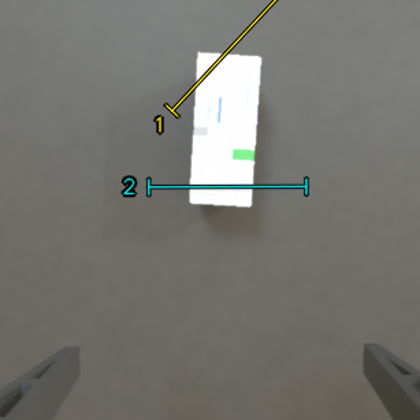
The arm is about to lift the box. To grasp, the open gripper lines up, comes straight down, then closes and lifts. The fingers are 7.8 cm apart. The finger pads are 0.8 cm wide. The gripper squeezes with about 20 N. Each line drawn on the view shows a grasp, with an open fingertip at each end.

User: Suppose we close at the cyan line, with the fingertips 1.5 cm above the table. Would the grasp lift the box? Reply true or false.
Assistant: true
